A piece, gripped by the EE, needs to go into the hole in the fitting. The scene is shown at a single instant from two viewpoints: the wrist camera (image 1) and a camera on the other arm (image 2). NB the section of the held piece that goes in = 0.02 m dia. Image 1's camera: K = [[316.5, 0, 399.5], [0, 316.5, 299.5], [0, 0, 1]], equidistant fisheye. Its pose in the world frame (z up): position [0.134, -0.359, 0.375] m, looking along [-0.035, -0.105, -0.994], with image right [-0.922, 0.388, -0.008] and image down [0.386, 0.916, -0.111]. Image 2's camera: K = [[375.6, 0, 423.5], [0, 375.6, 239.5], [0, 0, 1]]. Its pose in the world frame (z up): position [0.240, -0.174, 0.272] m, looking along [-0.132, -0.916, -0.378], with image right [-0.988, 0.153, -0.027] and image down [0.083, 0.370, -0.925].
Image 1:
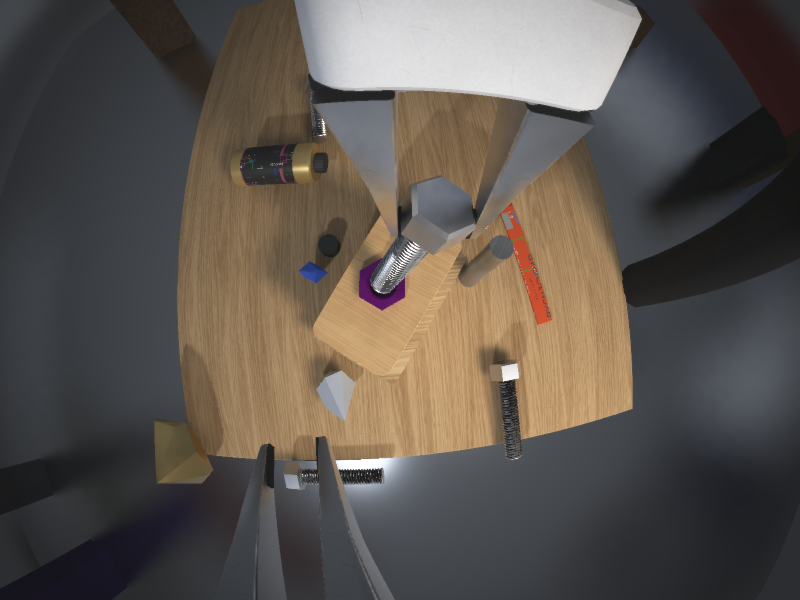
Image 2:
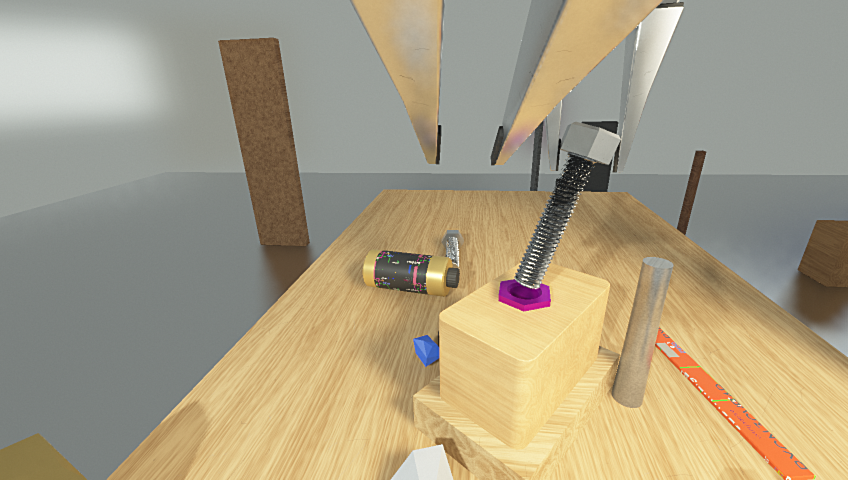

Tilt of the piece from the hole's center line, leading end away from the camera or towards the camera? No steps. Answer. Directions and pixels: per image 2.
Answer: Towards
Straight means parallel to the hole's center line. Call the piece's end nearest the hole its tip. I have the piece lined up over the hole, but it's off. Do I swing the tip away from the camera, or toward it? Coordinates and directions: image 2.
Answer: Away from the camera.
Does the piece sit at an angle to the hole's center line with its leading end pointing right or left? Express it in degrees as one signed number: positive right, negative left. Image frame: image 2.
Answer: -17
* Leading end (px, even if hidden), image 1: (382, 281)
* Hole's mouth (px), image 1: (382, 283)
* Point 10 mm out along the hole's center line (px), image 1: (381, 281)
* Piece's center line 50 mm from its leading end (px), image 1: (402, 256)
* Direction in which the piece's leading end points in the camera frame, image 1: [-0.30, 0.26, 0.92]
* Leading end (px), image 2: (526, 282)
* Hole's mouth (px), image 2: (524, 290)
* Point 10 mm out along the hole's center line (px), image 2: (525, 278)
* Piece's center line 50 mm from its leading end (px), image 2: (554, 219)
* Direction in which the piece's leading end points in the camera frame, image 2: [-0.31, 0.91, 0.29]
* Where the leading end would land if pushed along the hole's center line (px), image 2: (525, 290)
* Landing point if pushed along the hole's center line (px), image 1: (383, 283)
